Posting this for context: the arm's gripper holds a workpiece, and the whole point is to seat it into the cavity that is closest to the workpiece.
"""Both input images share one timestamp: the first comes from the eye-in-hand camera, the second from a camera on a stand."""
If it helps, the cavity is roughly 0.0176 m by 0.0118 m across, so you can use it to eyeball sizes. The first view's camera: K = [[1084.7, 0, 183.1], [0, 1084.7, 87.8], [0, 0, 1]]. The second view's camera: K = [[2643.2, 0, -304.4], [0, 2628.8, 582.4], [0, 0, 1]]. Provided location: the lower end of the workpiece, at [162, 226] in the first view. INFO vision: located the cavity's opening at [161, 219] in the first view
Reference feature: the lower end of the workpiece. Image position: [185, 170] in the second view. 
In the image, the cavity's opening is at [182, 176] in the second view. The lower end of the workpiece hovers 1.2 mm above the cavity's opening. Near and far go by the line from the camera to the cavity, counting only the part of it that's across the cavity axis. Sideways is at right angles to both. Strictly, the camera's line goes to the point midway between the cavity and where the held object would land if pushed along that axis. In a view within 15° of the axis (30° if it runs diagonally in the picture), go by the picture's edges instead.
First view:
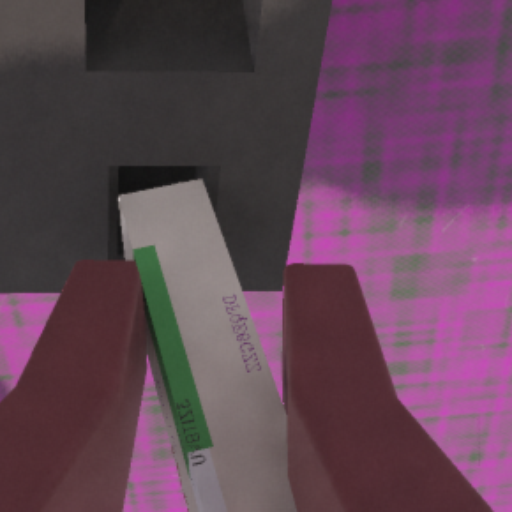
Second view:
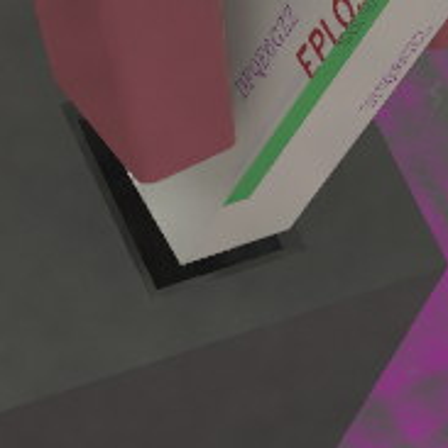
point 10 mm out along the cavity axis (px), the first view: [164, 277]
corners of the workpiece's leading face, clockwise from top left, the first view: [122, 194], [195, 179], [198, 256], [130, 270]
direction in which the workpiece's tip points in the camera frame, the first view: [-0.24, -0.64, 0.73]
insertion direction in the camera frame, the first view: [-0.05, -0.65, 0.76]
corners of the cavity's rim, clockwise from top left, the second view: [79, 112], [203, 73], [286, 242], [159, 283]
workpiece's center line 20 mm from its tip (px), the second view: [275, 33]
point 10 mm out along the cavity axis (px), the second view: [204, 116]
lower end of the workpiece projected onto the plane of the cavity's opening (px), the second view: [182, 177]
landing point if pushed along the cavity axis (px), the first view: [161, 220]
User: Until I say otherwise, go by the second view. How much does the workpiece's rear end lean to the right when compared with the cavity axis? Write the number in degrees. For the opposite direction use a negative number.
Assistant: +8
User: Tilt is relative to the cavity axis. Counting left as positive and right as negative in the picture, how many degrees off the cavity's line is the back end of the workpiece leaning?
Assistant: -8°
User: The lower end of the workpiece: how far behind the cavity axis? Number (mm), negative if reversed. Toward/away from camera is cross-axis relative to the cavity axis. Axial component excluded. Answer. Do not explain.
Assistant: 0
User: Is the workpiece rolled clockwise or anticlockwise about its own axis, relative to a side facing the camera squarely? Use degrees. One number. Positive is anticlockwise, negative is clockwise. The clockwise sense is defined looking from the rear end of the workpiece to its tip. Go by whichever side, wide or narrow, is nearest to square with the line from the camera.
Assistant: -33
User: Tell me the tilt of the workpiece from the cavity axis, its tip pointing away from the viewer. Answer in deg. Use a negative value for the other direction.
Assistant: -7
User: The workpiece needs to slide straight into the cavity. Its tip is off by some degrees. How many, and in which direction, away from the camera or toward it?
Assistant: 7 degrees, toward the camera.
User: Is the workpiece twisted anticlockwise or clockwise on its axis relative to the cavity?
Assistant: anticlockwise
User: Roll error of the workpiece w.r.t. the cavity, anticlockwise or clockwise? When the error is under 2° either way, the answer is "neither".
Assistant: anticlockwise
